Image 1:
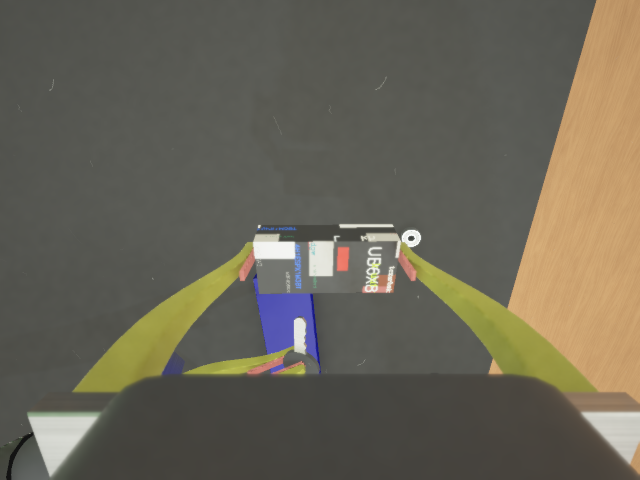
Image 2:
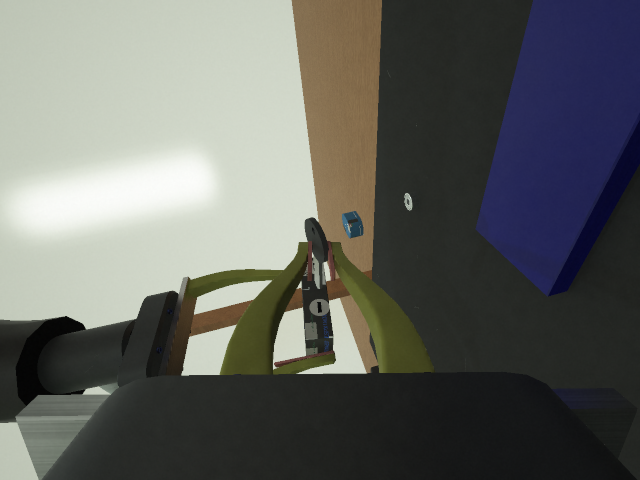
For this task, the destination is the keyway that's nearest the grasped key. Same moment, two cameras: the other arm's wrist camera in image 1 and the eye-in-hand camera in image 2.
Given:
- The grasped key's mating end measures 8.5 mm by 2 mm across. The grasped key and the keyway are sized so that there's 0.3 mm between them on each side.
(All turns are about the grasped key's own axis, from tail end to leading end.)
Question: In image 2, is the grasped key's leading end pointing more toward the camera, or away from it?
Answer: away
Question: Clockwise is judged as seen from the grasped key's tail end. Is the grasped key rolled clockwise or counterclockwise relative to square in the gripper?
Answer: counterclockwise
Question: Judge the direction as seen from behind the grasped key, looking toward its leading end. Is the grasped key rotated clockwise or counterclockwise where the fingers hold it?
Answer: counterclockwise
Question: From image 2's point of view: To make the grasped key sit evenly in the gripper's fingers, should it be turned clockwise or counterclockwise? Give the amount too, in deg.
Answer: clockwise, 25°
